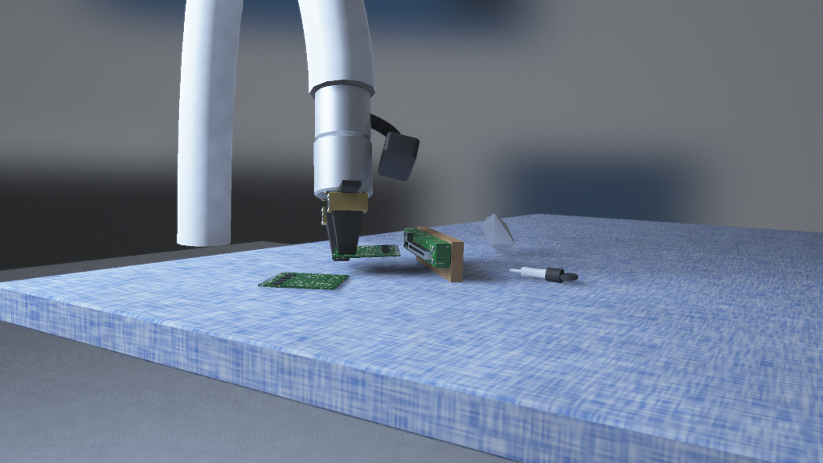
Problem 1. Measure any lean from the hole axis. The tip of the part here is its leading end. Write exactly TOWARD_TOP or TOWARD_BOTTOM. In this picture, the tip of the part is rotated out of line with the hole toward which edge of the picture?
TOWARD_TOP

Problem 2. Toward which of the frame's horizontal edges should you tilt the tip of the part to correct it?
Toward the bottom edge

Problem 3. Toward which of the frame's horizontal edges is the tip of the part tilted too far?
Toward the top edge

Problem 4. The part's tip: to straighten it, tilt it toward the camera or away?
Away, by 9.3°.

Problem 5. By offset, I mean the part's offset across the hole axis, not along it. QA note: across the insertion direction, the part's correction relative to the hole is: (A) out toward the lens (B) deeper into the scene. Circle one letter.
A

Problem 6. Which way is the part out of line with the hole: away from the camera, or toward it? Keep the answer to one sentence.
It is out of line away from the camera.
